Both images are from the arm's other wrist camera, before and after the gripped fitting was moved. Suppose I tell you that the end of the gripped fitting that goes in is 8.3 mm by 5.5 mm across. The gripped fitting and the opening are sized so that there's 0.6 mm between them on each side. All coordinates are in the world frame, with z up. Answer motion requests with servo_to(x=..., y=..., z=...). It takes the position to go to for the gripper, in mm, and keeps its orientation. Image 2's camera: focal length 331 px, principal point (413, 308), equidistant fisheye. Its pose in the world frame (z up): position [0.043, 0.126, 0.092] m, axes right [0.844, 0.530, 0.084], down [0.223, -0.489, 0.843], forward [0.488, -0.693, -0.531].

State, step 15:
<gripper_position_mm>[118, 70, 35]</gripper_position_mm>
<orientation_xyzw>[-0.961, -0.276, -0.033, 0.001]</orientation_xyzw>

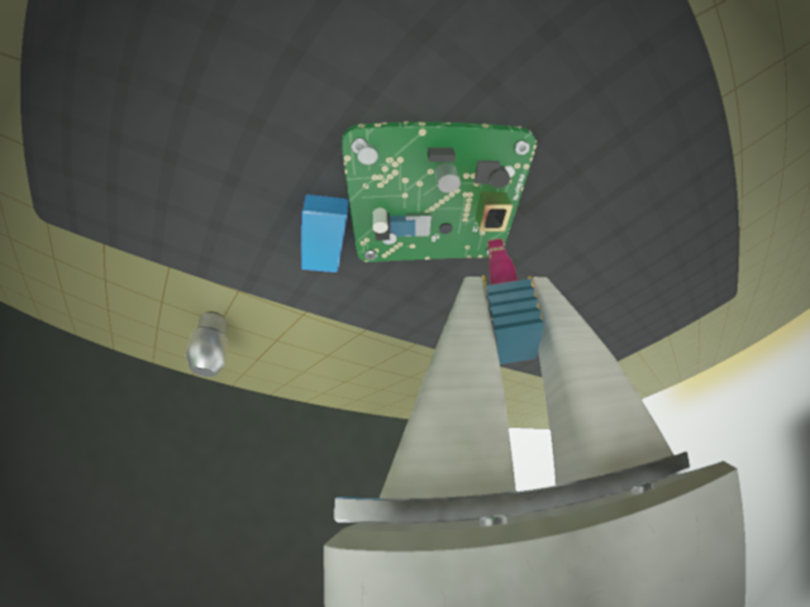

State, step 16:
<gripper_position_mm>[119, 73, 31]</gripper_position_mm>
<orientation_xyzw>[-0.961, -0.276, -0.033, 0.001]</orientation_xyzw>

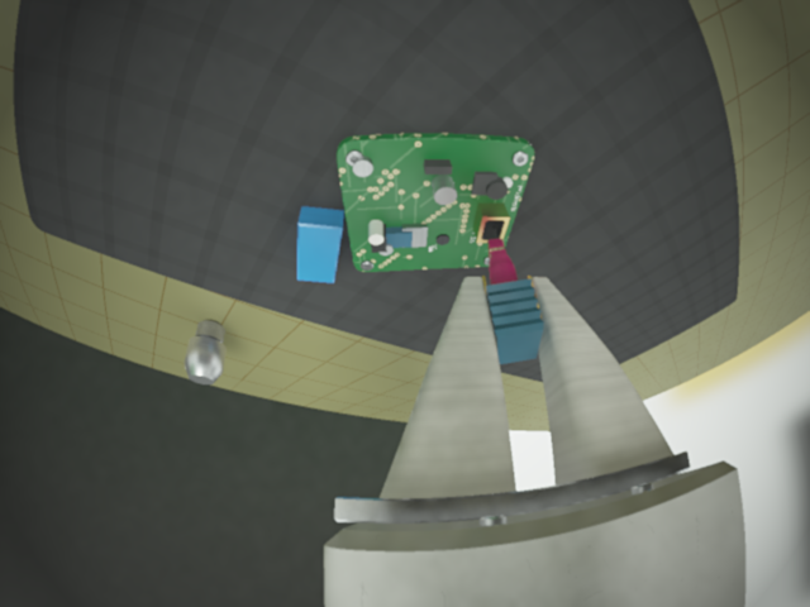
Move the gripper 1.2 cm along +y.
servo_to(x=119, y=85, z=31)
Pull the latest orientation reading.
[-0.961, -0.276, -0.033, 0.001]
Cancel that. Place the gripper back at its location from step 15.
servo_to(x=118, y=70, z=35)
